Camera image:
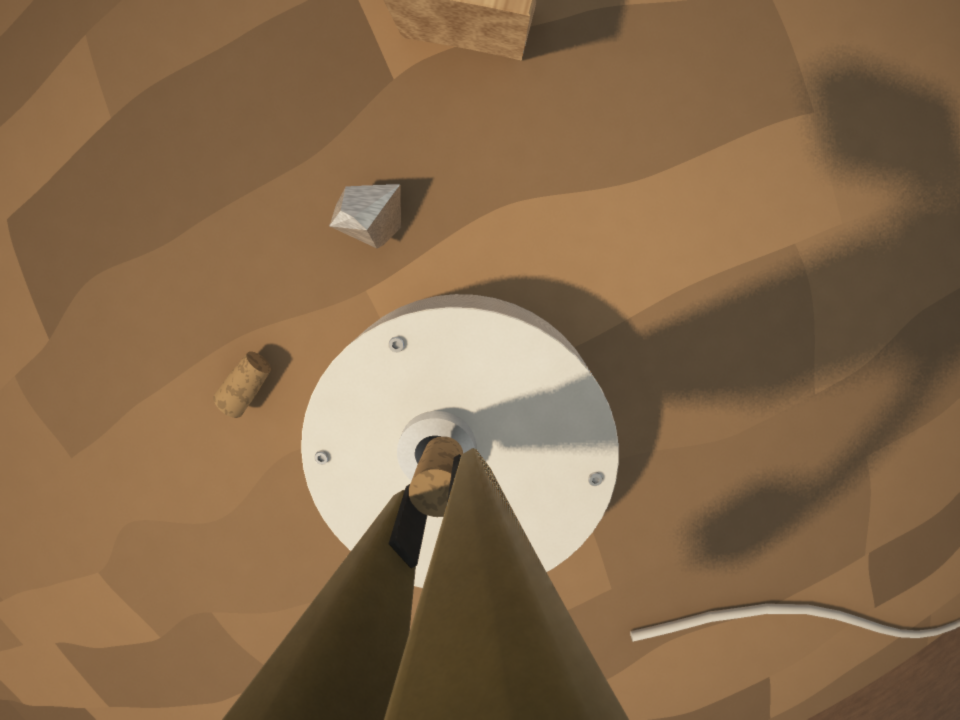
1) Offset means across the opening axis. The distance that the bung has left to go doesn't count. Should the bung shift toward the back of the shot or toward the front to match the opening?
Toward the back

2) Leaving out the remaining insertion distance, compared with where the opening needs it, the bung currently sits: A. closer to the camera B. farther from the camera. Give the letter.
A

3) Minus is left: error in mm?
2 mm

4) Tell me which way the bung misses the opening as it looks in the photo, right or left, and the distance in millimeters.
Right, 2 millimeters
